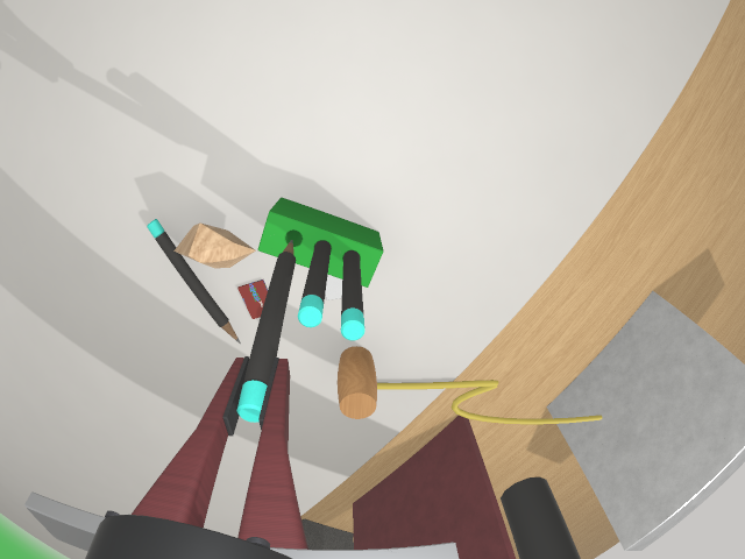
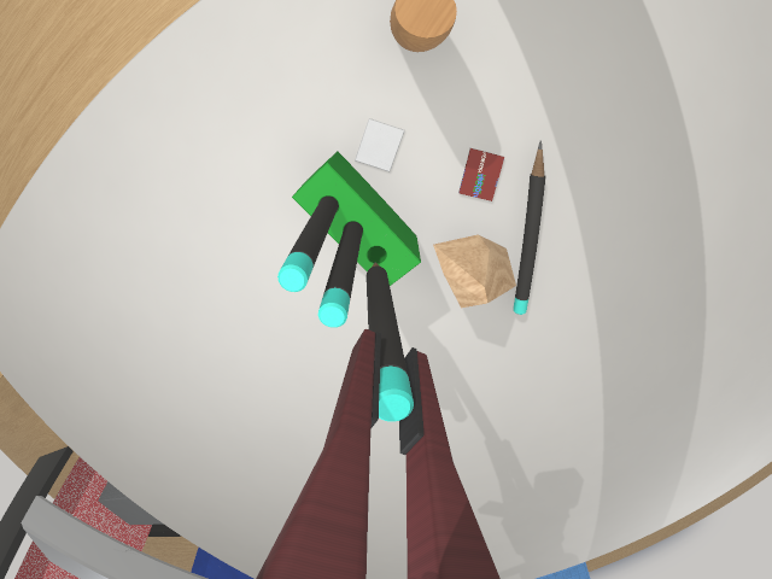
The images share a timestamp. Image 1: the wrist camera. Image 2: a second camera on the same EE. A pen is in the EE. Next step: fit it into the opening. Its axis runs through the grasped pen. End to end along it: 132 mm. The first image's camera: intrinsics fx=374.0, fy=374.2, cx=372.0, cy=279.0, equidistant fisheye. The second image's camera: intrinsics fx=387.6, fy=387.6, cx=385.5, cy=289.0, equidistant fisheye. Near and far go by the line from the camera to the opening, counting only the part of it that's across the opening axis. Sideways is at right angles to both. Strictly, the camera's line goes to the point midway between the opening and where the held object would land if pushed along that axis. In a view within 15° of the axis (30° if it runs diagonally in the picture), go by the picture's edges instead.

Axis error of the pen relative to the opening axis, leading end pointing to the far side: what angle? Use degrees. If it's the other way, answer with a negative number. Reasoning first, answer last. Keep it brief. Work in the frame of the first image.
If it were straight, the pen would be seen about 20° from end-on
It's seen about 29° from end-on
Its rear end leans 29 - 20 = 9° to the far side, so its leading end points to the near side
=> -9
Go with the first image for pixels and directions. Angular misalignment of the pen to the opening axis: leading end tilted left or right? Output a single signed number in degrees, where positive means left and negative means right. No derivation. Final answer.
4
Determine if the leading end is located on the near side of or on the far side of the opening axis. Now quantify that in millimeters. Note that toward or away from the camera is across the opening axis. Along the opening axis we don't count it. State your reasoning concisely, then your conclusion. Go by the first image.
The first image: leading end at x=291, y=240, opening at x=293, y=238
The second image: leading end at x=375, y=262, opening at x=376, y=255
Let g be the gap along the axis, d the offset away from the first image's camera, and s the offset to the right in the first image
s ≈ -0.6 mm
In the first image it looks 1.5 mm out along the axis: 0.34 g + 0.94 d = 1.5
In the second image it looks 4.5 mm out along the axis: 0.41 g - 0.59 d - 0.7 s = 4.5
Solving: g = 8.1 mm, d = -1.3 mm
=> 1.3 mm to the near side
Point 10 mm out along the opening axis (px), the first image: x=291, y=243
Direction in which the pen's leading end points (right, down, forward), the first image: [-0.06, -0.56, 0.83]
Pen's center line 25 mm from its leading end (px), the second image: x=376, y=276
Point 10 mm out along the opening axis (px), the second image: x=376, y=262
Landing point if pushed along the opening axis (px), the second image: x=375, y=257
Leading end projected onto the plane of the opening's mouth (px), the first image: x=293, y=236
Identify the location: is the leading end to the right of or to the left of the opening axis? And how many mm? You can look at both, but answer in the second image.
0.6 mm left
